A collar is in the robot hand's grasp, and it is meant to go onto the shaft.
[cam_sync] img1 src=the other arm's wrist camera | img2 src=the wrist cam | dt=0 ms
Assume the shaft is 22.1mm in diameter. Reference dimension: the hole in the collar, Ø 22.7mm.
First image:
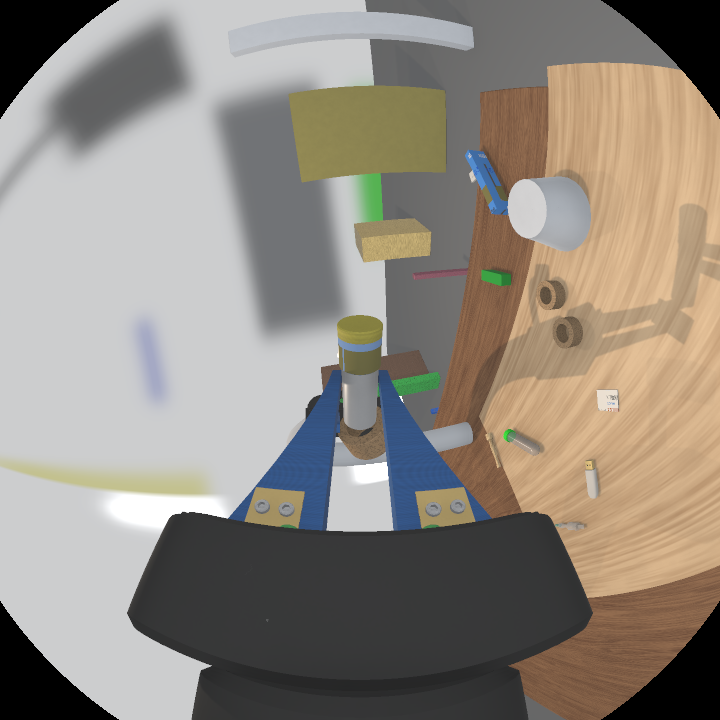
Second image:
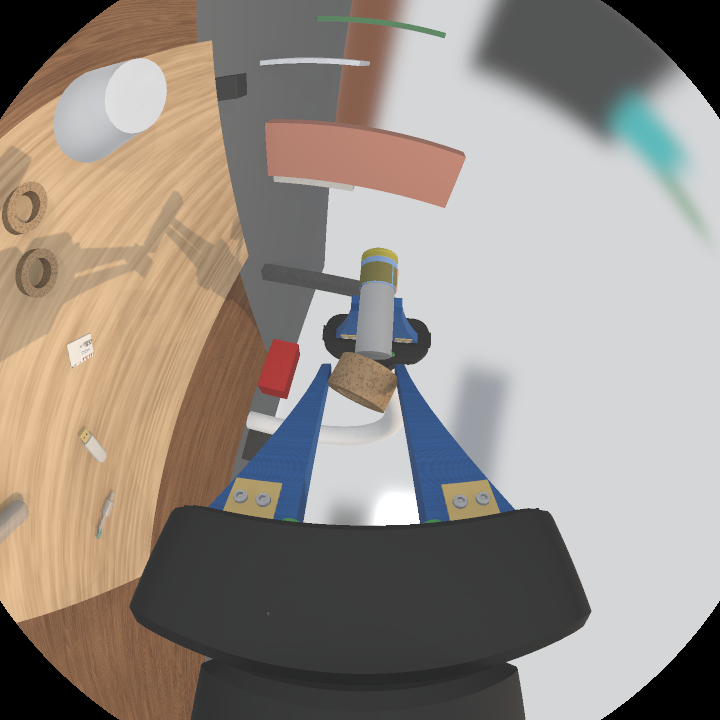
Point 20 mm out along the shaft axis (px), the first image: (360, 438)
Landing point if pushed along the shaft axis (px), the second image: (371, 354)
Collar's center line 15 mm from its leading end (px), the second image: (358, 390)
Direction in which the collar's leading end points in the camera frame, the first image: [-0.37, -0.75, -0.55]
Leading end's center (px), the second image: (370, 368)
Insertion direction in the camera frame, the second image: [0.08, -0.97, 0.21]
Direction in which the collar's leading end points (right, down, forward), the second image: [0.45, -0.86, 0.25]
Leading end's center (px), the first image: (361, 423)

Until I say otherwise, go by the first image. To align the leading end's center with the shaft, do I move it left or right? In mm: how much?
Left, 0.7 mm
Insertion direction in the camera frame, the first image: [0.00, -0.86, -0.51]

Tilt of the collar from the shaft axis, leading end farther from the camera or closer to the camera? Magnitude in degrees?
Closer, 6°

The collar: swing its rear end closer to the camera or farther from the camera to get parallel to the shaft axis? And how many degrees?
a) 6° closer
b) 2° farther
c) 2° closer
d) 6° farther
a
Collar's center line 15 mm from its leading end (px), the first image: (368, 435)

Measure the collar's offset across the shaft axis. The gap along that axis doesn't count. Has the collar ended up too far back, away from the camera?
Yes
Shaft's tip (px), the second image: (373, 355)
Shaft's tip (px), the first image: (360, 418)

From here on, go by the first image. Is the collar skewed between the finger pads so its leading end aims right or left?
Left
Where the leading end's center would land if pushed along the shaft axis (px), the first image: (361, 415)

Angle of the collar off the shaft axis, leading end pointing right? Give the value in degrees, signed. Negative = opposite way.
-22
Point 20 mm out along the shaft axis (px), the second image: (370, 388)

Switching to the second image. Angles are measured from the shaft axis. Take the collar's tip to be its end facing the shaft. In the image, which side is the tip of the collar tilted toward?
Right

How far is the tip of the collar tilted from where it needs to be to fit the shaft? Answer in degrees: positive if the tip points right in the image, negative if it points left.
+22°
